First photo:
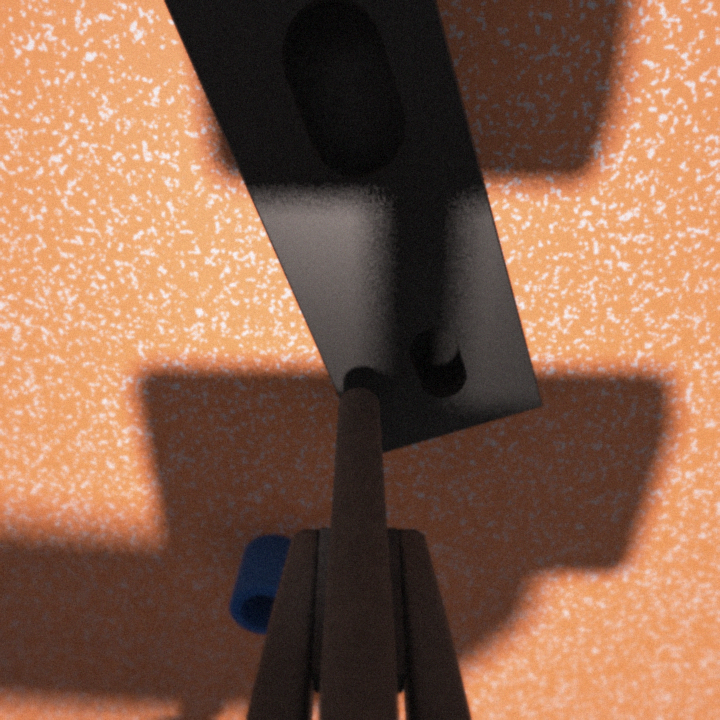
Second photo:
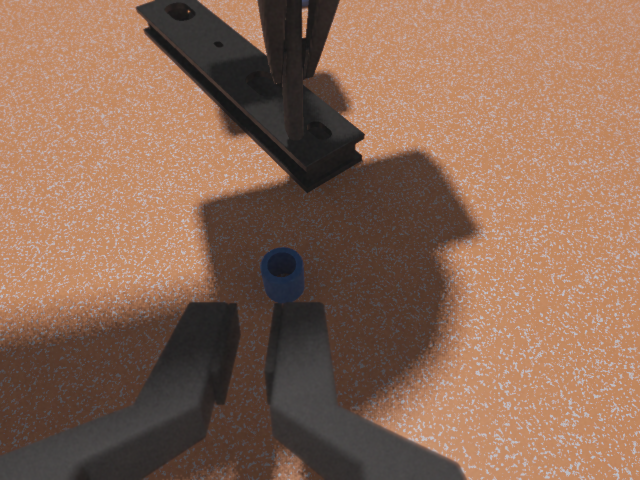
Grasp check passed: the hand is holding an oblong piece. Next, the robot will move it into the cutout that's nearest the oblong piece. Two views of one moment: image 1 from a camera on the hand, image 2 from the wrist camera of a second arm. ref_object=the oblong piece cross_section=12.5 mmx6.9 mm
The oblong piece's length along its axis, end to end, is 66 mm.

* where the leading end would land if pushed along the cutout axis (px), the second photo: (294, 145)
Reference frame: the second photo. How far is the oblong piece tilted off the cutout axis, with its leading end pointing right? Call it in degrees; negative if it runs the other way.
-1
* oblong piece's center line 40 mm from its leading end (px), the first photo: (358, 614)
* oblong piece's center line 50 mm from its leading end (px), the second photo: (290, 22)
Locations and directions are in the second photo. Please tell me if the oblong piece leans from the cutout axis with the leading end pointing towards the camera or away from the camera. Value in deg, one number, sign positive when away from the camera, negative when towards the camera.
0
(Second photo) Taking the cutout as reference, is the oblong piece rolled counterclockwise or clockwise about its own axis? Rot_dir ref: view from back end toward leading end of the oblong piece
clockwise
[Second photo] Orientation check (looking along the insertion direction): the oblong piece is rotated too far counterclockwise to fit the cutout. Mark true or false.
False
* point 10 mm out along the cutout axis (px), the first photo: (445, 390)
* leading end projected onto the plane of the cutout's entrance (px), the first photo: (359, 394)
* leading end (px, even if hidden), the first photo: (358, 417)
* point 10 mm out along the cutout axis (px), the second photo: (319, 113)
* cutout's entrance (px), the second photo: (319, 130)
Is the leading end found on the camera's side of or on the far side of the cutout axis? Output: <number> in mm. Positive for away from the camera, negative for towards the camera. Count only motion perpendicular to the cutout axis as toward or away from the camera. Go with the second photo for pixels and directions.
-10.1
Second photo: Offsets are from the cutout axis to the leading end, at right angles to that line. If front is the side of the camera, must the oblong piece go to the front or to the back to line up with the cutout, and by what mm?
To the back, 10.1 mm.
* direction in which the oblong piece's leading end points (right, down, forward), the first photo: [0.00, -0.44, 0.90]
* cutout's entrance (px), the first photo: (438, 364)
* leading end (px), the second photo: (293, 132)
